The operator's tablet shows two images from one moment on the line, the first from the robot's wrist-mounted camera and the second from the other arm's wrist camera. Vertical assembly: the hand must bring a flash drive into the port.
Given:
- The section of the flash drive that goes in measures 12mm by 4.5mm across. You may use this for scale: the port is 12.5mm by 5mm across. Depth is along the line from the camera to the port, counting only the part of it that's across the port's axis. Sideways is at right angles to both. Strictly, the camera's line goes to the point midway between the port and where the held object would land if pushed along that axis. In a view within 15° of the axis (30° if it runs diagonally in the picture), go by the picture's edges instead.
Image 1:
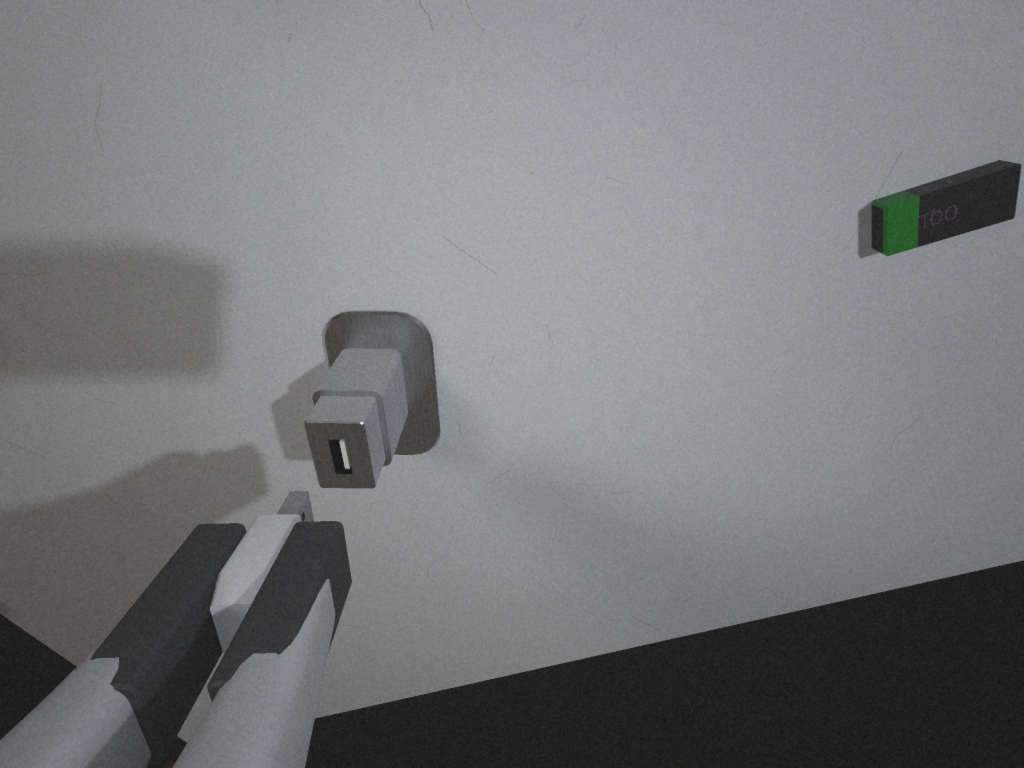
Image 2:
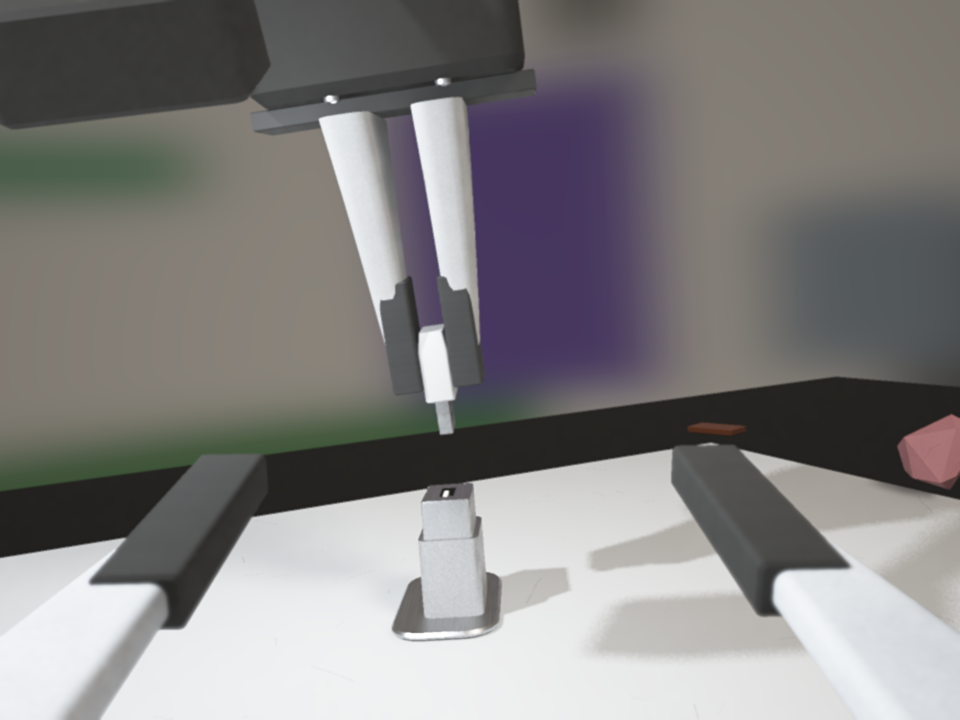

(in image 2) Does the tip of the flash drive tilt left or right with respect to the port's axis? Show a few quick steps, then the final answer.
Tip at (448, 428)
30 mm back along its center line: (434, 344)
If it were straight, that would be at (440, 342)
The difference has a component of 6.3 px left
At about 2.93 px/mm, that's 6.3 / 2.93 = 2.2 mm
Its rear end leans asin(2.2 / 30) = 4° that way, so its tip points right
=> Right

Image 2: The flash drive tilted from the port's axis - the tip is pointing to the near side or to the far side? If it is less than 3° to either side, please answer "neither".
Far side

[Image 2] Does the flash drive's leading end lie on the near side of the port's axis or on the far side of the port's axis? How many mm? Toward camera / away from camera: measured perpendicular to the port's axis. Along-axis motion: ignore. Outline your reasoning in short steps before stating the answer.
Image 2: tip at (448, 428), port at (447, 492)
Image 1: tip at (303, 511), port at (340, 457)
Let g be the gap along the axis, d the offset away from image 2's camera, and s the offset to the right in image 2
s ≈ 1.9 mm
In image 2 it looks 21.6 mm out along the axis: 0.97 g + 0.23 d = 21.6
In image 1 it looks -2.4 mm across the axis (right is positive): 0.57 d - 0.82 s = -2.4
Solving: g = 22.6 mm, d = -1.5 mm
=> Near side, 1.5 mm
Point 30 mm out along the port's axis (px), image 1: (301, 538)
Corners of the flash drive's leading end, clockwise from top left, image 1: (289, 490), (308, 490), (316, 530), (298, 531)
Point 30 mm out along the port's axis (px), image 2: (440, 407)
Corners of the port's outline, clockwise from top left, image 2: (442, 488), (456, 487), (453, 496), (439, 496)
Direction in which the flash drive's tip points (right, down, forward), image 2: [0.14, 0.97, 0.21]
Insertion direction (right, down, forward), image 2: [0.08, 0.99, 0.08]
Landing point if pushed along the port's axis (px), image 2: (453, 492)
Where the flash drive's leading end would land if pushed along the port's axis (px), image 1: (332, 453)

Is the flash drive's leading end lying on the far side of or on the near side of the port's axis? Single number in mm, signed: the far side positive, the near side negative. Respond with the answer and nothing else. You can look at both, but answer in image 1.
-0.2

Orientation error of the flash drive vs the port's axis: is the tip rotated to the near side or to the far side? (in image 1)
Far side

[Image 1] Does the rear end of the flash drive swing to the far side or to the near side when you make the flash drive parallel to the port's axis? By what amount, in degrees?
Far side, 8°
